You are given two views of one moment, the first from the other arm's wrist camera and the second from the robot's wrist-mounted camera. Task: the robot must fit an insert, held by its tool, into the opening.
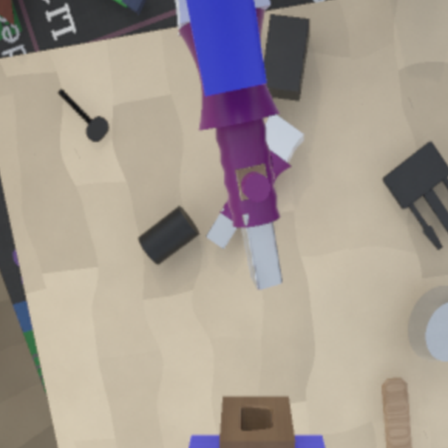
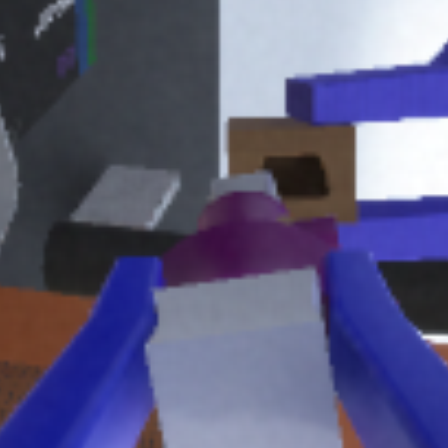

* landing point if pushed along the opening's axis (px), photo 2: (243,165)
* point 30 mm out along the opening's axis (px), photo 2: (298,202)
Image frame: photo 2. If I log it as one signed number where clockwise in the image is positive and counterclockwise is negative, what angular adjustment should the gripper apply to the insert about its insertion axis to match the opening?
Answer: 7°
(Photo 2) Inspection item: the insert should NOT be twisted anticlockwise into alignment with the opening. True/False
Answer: True
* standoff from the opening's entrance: 34.7 mm
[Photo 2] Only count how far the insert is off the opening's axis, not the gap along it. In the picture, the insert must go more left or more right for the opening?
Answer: More right
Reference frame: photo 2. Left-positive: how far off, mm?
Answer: 9.5 mm
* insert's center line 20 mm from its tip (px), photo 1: (252,201)
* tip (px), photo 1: (266,281)
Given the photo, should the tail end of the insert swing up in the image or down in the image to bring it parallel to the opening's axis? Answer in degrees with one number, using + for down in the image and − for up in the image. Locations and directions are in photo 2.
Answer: -11
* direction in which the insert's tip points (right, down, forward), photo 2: [0.00, -0.36, 0.93]
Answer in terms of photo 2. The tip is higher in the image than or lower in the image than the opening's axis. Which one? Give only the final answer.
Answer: higher
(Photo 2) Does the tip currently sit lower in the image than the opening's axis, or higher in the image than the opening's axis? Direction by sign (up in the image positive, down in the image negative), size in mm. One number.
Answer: 2.3
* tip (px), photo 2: (243,193)
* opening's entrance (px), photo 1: (256,417)
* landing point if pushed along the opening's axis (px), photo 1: (265,401)
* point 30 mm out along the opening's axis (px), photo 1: (257,310)
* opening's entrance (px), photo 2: (292,177)
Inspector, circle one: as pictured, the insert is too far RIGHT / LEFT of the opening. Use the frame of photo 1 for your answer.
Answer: Right
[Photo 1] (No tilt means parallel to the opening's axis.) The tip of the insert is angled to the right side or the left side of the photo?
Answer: It is angled to the right side.
